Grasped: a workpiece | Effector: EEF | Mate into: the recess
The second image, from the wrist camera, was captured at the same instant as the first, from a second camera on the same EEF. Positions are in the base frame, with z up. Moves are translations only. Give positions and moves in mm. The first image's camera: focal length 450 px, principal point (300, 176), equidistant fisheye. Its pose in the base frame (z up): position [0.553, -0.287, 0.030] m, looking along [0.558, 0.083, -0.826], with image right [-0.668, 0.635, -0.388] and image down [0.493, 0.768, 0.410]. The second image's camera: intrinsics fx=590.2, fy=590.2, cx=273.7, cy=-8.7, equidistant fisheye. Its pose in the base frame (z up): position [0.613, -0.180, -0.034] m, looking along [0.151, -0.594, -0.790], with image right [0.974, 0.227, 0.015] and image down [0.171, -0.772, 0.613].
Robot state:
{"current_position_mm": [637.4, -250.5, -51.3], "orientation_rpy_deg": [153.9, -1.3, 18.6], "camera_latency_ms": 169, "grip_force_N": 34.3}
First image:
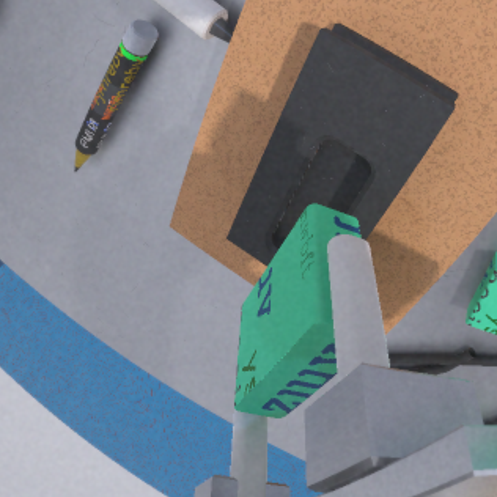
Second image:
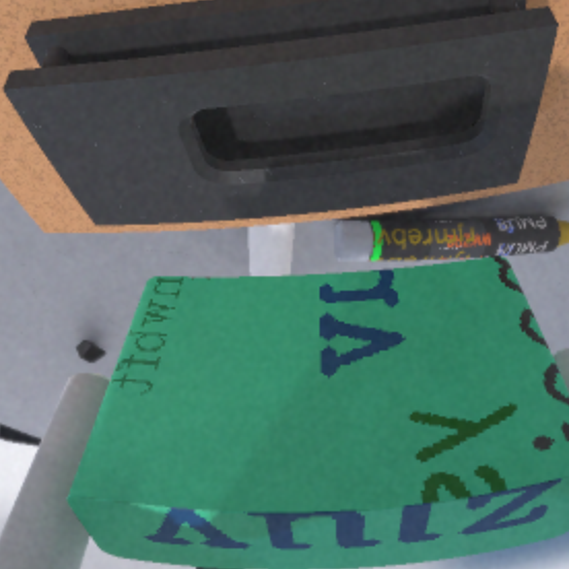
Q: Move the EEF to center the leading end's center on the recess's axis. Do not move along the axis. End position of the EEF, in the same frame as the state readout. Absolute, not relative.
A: [644.3, -254.5, -51.3]
